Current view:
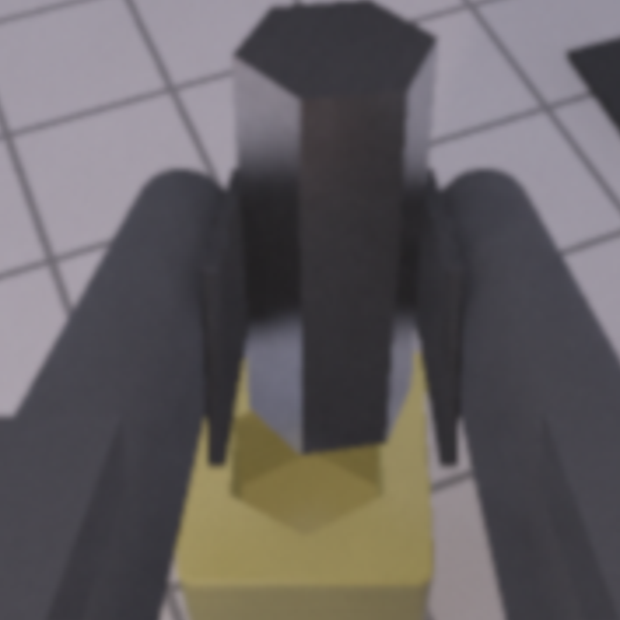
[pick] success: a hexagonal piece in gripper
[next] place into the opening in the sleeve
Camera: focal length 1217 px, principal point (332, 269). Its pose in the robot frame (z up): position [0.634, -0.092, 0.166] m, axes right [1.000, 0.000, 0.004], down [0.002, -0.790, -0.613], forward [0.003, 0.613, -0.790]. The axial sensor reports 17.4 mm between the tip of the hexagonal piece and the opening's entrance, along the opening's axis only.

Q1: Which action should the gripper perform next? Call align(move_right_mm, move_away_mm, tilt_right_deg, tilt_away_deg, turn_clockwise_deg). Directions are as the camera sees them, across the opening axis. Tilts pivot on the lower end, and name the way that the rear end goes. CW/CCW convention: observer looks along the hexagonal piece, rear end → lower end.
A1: align(-2.9, 2.0, -1, -11, -19)
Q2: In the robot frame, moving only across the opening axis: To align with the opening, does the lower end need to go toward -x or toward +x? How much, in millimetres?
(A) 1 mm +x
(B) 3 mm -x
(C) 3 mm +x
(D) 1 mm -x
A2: B
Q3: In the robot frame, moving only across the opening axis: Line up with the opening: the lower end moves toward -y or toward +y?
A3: +y
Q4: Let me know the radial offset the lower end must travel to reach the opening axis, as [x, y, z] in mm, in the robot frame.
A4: [-3.0, 1.9, 0.0]
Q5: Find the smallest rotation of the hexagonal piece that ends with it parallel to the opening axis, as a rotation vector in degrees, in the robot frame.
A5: [11, 0, 0]
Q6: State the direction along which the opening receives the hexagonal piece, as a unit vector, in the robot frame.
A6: [0.00, 0.00, -1.00]
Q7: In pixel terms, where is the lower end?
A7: (330, 395)
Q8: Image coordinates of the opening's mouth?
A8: (307, 456)
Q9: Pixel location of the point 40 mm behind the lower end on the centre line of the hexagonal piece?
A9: (335, 96)
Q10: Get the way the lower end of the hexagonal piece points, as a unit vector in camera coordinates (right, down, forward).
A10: [-0.01, 0.76, 0.65]
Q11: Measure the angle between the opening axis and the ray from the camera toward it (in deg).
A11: 29°
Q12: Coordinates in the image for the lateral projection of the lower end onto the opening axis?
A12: (305, 381)
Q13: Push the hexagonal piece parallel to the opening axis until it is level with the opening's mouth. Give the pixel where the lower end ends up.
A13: (330, 469)
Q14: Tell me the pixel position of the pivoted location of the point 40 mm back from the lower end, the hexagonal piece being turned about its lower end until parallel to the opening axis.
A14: (332, 153)
